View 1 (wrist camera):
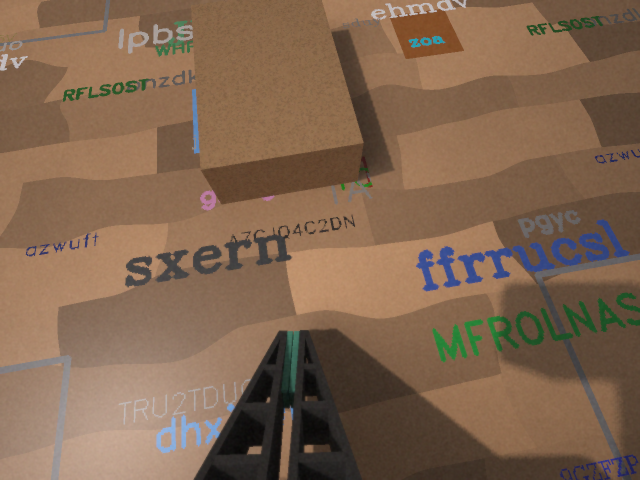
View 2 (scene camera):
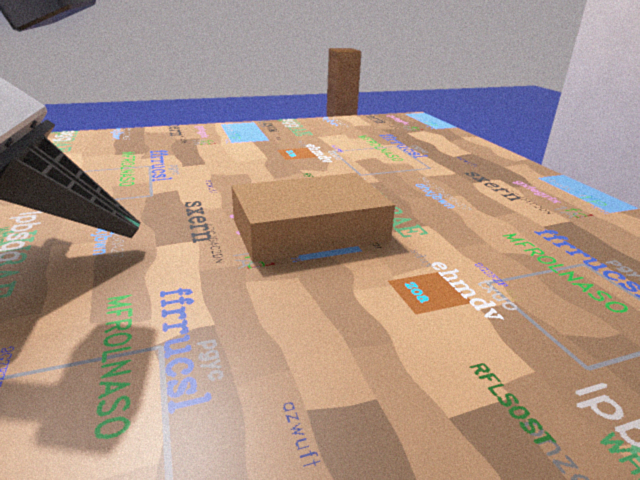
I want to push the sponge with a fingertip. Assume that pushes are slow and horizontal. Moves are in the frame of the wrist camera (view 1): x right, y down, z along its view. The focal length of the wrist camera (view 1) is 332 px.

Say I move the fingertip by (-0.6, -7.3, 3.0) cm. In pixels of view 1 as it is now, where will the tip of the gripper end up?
(286, 142)

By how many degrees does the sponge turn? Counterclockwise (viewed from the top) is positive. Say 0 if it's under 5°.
0
